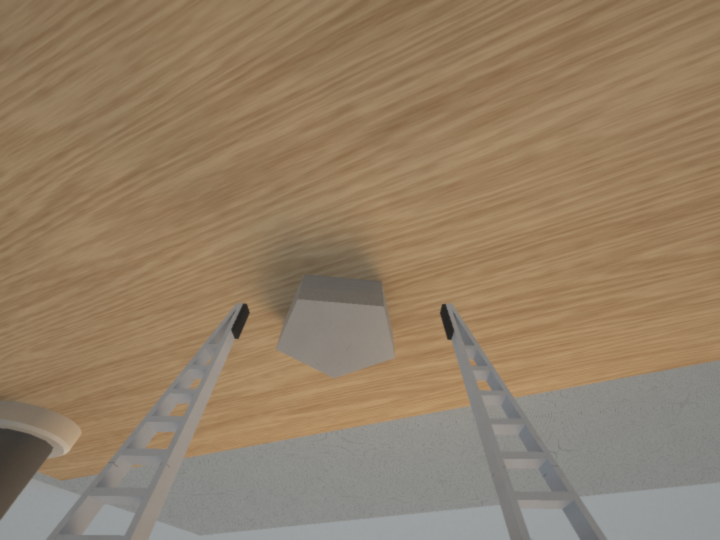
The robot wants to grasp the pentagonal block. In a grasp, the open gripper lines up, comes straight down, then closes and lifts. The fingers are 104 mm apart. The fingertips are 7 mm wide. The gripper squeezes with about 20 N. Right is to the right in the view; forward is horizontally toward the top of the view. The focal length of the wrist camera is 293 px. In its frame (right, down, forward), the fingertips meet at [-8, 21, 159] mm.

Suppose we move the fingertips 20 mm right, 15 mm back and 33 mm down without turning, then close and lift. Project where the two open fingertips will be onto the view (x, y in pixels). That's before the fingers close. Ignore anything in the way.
[299, 289] and [456, 289]

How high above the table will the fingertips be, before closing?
4 mm

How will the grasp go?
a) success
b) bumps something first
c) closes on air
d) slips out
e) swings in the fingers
b

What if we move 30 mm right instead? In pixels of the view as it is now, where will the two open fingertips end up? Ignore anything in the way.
[303, 308] and [495, 308]

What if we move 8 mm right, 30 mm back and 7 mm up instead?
[269, 353] and [448, 354]

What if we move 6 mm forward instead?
[246, 299] and [442, 300]

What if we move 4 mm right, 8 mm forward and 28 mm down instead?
[267, 265] and [439, 265]

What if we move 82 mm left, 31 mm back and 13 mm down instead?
[139, 326] and [300, 327]

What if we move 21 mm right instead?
[287, 307] and [480, 308]

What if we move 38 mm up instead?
[222, 368] and [458, 369]
